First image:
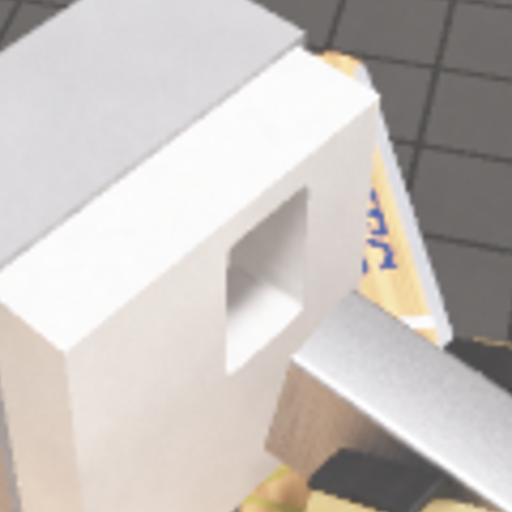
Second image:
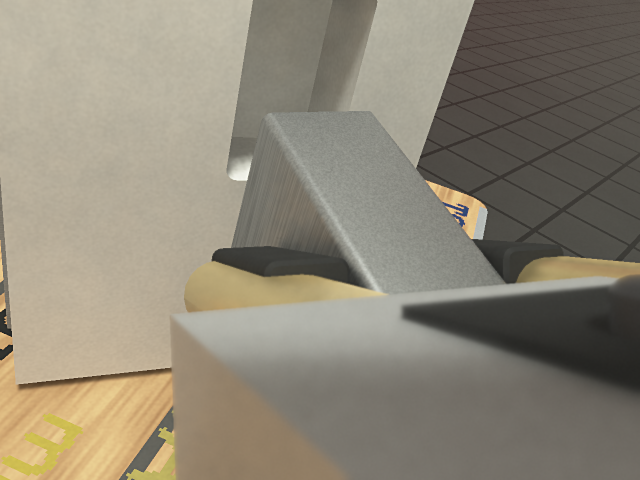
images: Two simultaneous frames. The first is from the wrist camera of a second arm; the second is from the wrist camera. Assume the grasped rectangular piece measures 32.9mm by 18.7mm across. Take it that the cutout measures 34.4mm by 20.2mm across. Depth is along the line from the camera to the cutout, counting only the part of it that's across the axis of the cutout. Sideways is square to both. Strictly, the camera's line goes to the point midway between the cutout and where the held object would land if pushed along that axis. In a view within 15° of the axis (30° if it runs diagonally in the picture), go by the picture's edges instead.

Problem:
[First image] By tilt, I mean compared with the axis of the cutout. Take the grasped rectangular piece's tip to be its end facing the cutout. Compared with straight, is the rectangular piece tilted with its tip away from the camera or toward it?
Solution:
It's tilted with its tip toward the camera.

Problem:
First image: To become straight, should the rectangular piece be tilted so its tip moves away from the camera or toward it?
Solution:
It should be tilted so its tip moves away from the camera.

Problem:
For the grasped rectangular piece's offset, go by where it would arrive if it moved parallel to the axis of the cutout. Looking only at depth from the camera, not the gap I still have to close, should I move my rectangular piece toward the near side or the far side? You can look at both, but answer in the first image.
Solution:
Toward the near side.

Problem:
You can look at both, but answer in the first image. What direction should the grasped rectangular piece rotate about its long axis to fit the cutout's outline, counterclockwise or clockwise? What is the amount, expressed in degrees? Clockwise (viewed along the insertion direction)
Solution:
Clockwise, 1°

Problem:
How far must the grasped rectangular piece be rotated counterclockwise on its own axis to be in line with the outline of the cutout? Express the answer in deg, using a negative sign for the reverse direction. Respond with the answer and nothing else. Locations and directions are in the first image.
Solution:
-1
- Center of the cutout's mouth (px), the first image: (266, 282)
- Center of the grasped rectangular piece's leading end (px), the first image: (307, 370)
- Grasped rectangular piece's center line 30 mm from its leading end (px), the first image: (457, 477)
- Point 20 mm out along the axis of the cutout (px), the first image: (359, 348)
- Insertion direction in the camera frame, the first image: [-0.69, -0.48, 0.54]
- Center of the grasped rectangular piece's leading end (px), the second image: (295, 196)
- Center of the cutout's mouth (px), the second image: (298, 90)
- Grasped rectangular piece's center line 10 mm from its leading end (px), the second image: (320, 239)
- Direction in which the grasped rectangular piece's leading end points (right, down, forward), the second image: [-0.40, -0.70, 0.59]
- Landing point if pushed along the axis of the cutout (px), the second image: (276, 164)
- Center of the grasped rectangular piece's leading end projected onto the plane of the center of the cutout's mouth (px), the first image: (260, 336)

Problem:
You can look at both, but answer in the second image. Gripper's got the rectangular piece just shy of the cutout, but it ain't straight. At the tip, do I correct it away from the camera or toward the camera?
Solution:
Away

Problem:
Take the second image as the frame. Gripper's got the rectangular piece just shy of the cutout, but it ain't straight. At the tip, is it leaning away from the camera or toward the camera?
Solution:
Toward
